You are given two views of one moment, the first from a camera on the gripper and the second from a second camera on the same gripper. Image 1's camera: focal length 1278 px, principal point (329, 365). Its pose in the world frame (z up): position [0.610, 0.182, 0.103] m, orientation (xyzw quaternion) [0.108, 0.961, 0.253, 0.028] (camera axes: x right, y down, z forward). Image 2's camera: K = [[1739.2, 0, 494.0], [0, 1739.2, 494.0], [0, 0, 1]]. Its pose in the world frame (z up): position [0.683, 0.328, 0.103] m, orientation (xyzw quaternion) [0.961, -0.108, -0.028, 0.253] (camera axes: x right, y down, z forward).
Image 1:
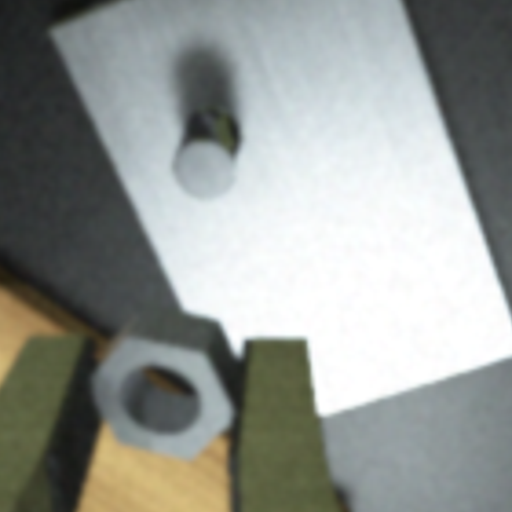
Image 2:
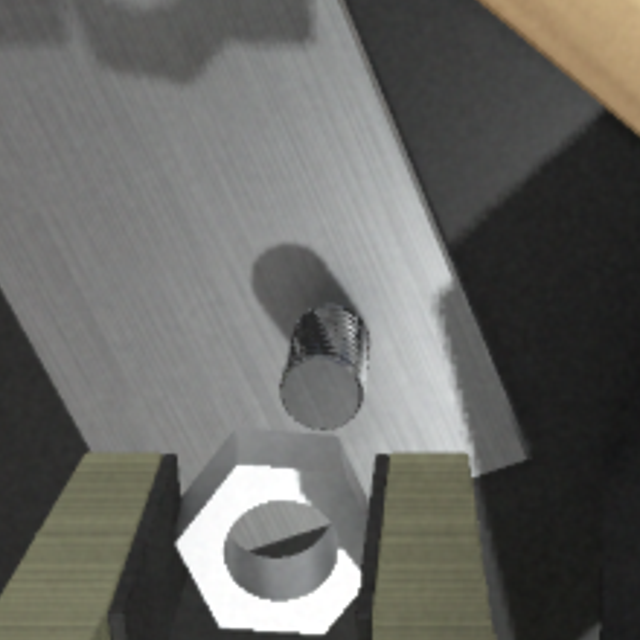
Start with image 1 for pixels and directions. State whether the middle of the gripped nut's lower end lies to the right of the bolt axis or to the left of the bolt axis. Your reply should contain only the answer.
right
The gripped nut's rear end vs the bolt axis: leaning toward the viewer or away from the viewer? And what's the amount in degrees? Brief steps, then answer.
Leading end at (178, 362)
10 mm back along its center line: (157, 407)
If it were straight, that would be at (169, 403)
The difference has a component of 7.0 px away from the viewer
At about 7.16 px/mm, that's 7.0 / 7.16 = 1.0 mm
Its rear end leans asin(1.0 / 10) = 6° that way, so its leading end points toward the viewer
Answer: 6° away
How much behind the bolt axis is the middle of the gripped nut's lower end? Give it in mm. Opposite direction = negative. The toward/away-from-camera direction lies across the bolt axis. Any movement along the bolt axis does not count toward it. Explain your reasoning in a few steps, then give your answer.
Image 1: leading end at (178, 362), bolt at (204, 170)
Image 2: leading end at (277, 509), bolt at (321, 394)
Let g be the gap along the axis, d the offset away from image 1's camera, and s the offset to the right in image 1
s ≈ 2.1 mm
In image 1 it looks 23.9 mm out along the axis: 0.37 g + 0.93 d - 0.01 s = 23.9
In image 2 it looks 11.2 mm out along the axis: 0.45 g - 0.89 d - 0.02 s = 11.2
Solving: g = 42.5 mm, d = 8.8 mm
Answer: 8.8
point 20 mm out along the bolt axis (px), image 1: (192, 222)
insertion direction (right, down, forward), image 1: [0.00, -0.49, 0.87]
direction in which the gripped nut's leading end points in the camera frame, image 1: [0.15, -0.54, 0.83]
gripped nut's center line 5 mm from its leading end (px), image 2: (279, 533)
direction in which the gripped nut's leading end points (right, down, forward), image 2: [-0.15, -0.43, 0.89]
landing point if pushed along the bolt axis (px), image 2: (318, 322)
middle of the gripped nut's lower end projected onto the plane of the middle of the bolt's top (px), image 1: (206, 226)
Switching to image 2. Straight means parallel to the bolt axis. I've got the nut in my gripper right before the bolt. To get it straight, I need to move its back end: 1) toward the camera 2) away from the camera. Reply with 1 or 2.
2
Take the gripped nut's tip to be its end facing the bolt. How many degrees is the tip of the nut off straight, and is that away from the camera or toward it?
6°, away from the camera
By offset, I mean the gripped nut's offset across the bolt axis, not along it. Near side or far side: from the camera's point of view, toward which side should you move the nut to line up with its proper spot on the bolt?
Far side
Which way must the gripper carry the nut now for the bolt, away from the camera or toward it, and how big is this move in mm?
Away from the camera, 9.0 mm.
